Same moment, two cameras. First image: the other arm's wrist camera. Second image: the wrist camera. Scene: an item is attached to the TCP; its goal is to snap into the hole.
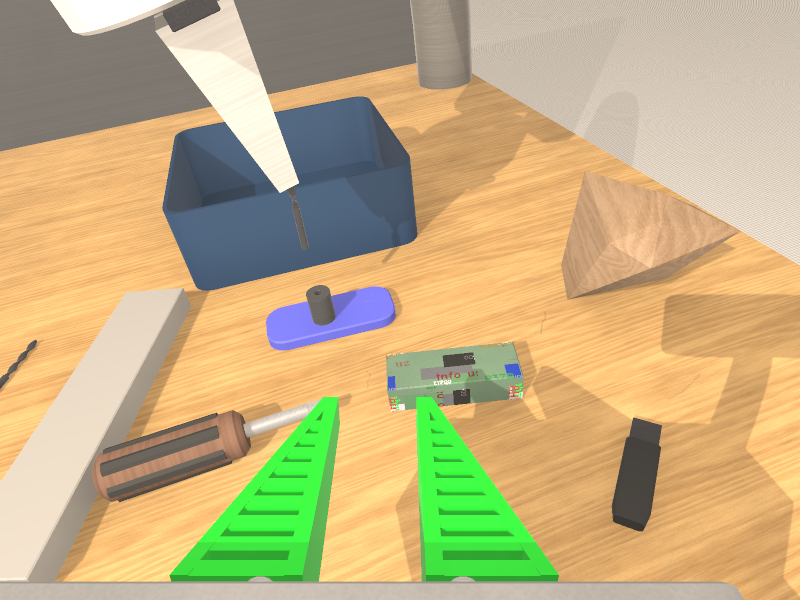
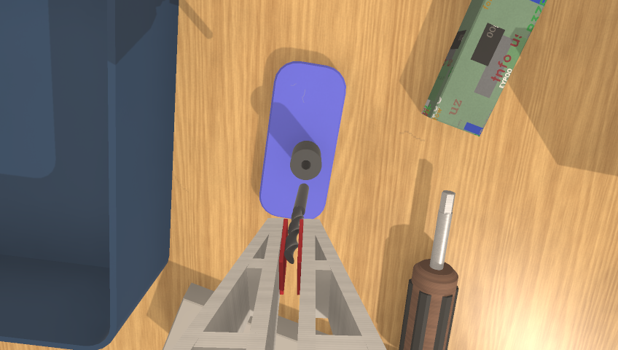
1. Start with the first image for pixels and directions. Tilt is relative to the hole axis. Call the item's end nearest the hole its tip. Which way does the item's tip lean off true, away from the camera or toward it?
Toward
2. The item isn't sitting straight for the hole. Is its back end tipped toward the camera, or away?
Away
